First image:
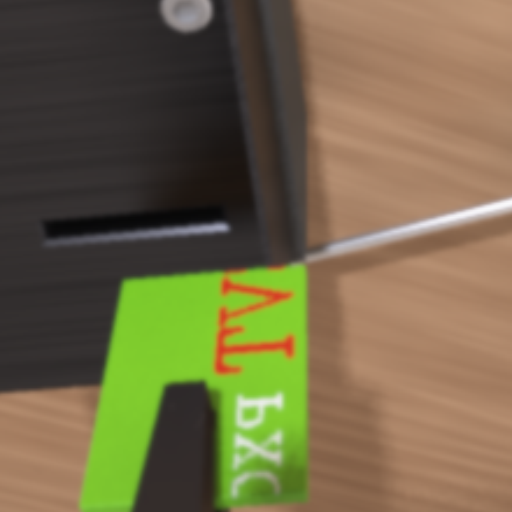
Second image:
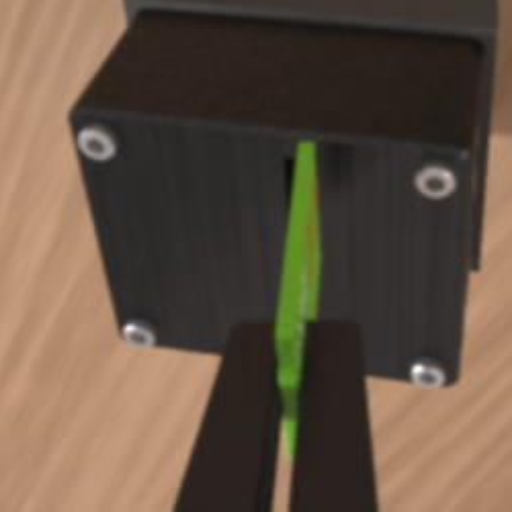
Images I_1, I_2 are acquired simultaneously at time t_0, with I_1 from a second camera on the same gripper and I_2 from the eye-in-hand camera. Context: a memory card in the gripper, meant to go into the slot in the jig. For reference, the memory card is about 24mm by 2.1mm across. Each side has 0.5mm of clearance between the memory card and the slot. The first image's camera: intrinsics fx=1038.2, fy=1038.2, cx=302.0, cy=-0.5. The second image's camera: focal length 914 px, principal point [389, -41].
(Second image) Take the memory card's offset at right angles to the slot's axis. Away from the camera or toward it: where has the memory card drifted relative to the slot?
Toward it
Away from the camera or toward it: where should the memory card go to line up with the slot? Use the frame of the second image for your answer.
Away from it
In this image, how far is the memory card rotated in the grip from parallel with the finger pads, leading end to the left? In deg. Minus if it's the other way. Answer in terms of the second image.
0
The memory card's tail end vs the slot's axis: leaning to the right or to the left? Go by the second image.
right
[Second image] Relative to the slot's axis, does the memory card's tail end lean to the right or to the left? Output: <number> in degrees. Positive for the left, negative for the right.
-8
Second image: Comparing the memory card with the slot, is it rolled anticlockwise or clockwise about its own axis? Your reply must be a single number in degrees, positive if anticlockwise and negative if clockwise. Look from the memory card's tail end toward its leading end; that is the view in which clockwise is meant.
0
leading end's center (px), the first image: [215, 277]
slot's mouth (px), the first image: [132, 225]
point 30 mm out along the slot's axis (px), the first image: [87, 384]
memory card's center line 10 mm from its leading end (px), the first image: [209, 338]
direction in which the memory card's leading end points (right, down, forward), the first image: [0.00, -0.52, 0.86]
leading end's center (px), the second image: [310, 201]
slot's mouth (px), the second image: [296, 217]
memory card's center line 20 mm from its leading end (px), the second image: [298, 316]
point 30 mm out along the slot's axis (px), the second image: [242, 384]
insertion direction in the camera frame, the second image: [0.15, -0.51, 0.85]
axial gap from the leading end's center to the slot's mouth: 7 mm
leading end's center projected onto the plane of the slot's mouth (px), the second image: [320, 168]
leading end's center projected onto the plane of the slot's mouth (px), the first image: [220, 245]
